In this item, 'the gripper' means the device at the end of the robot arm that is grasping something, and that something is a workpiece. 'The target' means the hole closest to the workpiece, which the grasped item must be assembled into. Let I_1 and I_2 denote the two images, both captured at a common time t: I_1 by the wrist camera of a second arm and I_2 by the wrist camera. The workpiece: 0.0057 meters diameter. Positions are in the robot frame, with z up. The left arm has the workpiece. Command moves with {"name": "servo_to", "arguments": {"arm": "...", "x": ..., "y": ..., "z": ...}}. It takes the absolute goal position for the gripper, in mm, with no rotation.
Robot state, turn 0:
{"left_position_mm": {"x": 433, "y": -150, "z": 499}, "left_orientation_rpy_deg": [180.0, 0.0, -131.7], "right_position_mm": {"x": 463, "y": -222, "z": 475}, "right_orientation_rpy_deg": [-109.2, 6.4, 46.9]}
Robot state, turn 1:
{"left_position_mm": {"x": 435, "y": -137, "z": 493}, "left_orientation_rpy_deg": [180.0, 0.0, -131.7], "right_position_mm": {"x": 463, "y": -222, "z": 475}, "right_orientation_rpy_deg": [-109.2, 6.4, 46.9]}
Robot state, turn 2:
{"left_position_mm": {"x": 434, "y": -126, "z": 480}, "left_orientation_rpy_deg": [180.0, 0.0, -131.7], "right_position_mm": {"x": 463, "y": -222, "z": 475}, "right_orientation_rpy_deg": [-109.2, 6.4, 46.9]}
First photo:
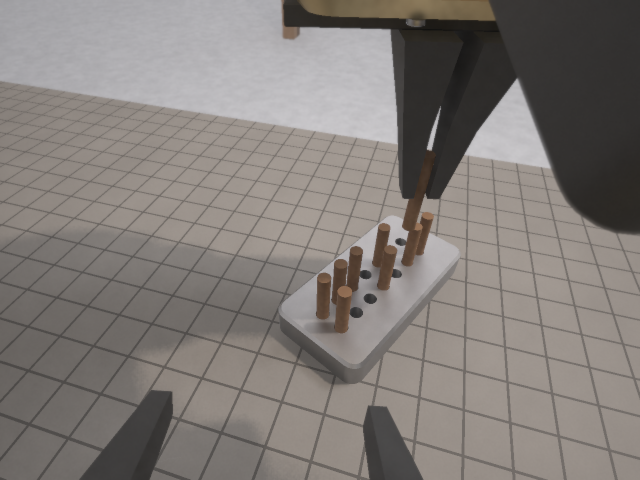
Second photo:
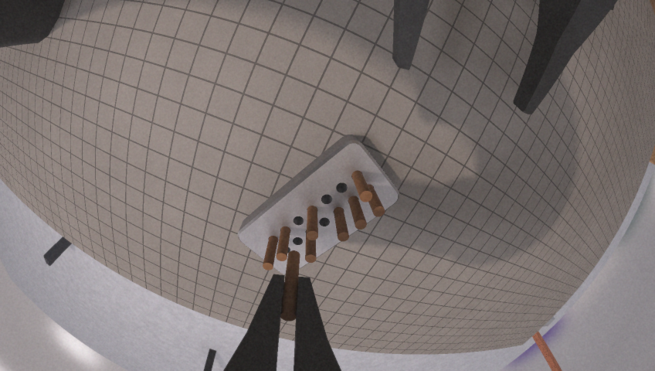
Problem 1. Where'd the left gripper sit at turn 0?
{"x": 433, "y": -150, "z": 499}

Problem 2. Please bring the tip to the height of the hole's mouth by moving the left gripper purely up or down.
{"name": "servo_to", "arguments": {"arm": "left", "x": 434, "y": -126, "z": 449}}
